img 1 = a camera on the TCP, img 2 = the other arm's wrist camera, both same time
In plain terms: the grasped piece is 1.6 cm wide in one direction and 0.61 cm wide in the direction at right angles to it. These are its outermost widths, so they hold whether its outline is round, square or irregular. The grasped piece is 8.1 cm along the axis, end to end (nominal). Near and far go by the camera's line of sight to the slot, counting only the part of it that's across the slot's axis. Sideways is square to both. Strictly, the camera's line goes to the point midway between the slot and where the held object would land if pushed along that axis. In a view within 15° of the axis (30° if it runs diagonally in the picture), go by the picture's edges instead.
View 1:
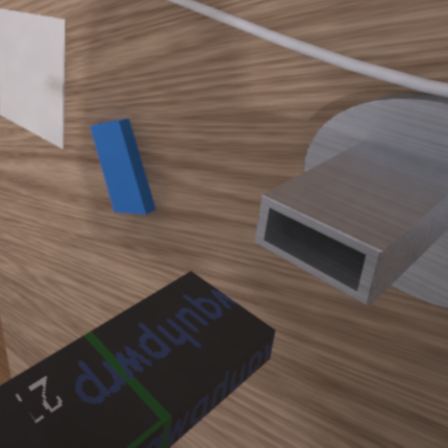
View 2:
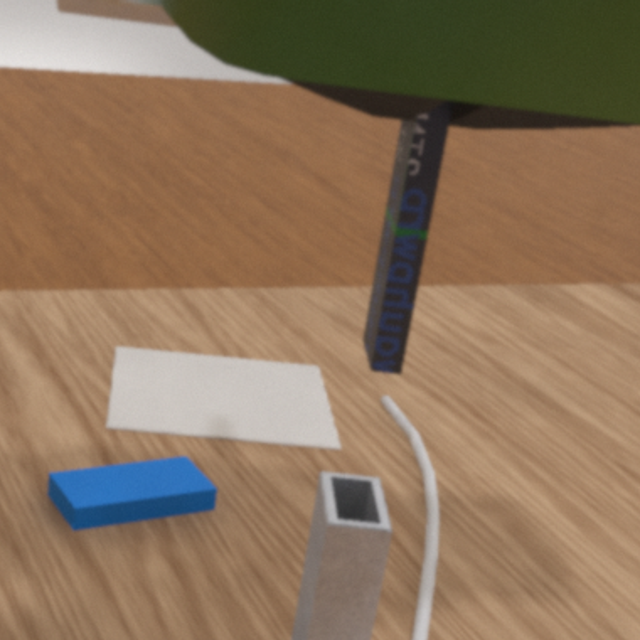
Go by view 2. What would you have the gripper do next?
It's lined up and straight, so slide it straight in.

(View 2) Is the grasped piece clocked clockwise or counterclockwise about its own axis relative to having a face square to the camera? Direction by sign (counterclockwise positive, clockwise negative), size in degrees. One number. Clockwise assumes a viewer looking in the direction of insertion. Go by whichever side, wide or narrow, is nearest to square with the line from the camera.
10.0
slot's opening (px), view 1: (310, 246)
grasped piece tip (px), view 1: (228, 310)
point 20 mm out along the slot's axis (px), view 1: (261, 281)
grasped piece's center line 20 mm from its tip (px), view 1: (157, 362)
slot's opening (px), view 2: (355, 499)
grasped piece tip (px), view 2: (381, 358)
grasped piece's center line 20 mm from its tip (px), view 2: (398, 262)
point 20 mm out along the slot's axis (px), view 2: (370, 414)
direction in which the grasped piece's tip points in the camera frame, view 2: [-0.12, 0.91, 0.41]
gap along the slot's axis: 32.7 mm
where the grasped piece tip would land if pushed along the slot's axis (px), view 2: (354, 501)
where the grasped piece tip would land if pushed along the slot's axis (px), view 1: (314, 249)

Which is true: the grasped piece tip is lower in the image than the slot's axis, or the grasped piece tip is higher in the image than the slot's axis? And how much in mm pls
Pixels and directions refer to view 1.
0.8 mm lower
